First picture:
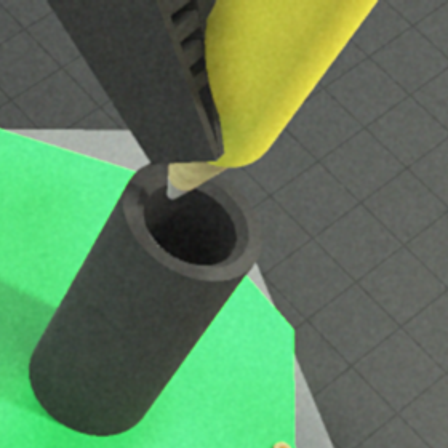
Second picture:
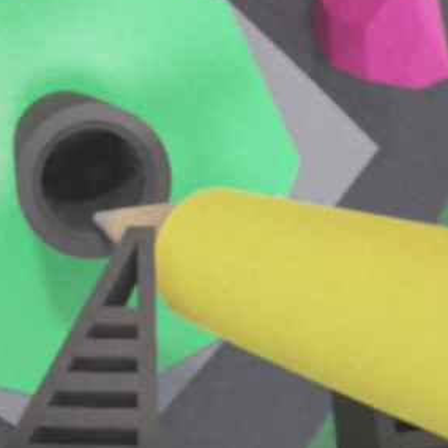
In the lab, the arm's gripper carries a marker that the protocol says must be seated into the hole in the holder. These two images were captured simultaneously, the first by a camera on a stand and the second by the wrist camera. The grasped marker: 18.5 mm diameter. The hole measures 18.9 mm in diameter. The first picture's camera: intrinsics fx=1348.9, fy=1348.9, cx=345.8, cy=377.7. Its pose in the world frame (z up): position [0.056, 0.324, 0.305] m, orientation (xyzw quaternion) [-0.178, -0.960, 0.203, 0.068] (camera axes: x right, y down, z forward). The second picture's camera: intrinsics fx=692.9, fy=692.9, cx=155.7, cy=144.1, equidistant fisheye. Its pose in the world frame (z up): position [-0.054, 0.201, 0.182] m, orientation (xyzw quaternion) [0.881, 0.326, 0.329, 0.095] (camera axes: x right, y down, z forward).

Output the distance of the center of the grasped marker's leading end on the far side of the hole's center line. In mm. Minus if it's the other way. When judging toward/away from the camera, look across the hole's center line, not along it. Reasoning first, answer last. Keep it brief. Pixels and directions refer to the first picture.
The first picture: leading end at [172, 194], hole at [194, 219]
The second picture: leading end at [98, 217], hole at [95, 182]
Let g be the gap along the axis, d the offset away from the first picture's camera, and s the offset to the right in the first picture
s ≈ -5.9 mm
In the first picture it looks 1.6 mm out along the axis: 0.71 g + 0.71 d + 0.01 s = 1.6
In the second picture it looks -3.2 mm across the axis (right is positive): -0.87 d + 0.5 s = -3.2
Solving: g = 2.0 mm, d = 0.3 mm
Answer: 0.3
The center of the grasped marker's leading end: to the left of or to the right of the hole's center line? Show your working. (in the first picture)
Leading end at [172, 194], hole at [194, 219]
Gap along the axis ≈ 2.1 mm
Pushed straight in, it lands at [168, 201]
Its miss has a component of 31.7 px to the left
Scale that way ≈ 5.41 px/mm
Offset = 31.7 / 5.41 = 5.9 mm
Answer: left
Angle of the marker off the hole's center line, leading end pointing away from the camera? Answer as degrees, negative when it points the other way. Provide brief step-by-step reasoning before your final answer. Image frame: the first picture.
Leading end at [172, 194]
50 mm back along its center line: [250, 70]
If it were straight, that would be at [287, 3]
The difference has a component of 62.9 px nearer to the camera
At about 3.92 px/mm, that's 62.9 / 3.92 = 16.0 mm
Its back end leans asin(16.0 / 50) = 19° that way, so its leading end points further from the camera
Answer: 19
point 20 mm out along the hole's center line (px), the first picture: [237, 151]
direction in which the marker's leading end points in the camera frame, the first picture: [-0.35, 0.26, 0.90]
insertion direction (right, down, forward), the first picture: [-0.46, 0.51, 0.73]
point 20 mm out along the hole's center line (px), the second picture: [112, 205]
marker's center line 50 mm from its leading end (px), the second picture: [292, 281]
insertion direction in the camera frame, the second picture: [-0.21, -0.12, 0.97]
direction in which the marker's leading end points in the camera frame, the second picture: [-0.51, -0.06, 0.86]
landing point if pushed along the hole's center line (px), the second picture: [97, 215]
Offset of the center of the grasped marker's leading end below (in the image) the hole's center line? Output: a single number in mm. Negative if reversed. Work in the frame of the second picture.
5.9
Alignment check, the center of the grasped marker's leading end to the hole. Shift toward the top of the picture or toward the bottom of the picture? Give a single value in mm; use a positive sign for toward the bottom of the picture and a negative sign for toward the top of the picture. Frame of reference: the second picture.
-5.9
